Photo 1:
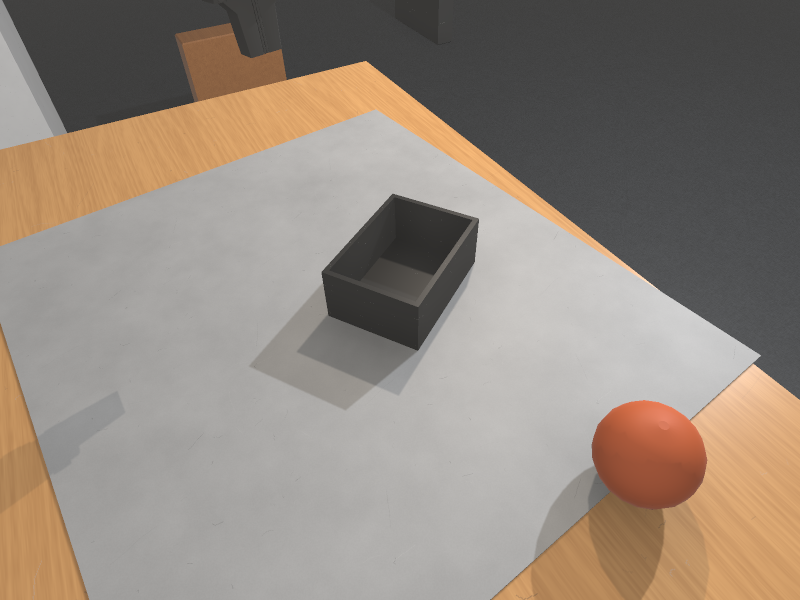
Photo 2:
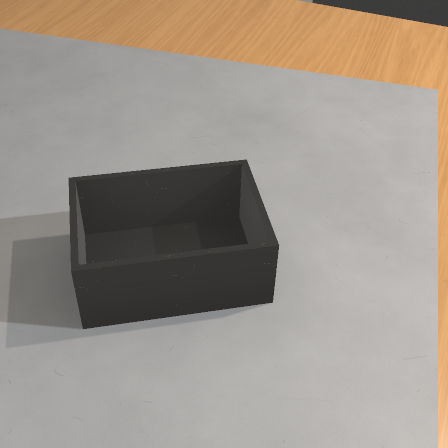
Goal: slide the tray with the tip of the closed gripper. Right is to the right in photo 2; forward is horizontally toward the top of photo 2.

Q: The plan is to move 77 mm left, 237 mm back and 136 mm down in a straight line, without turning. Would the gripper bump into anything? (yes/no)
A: no
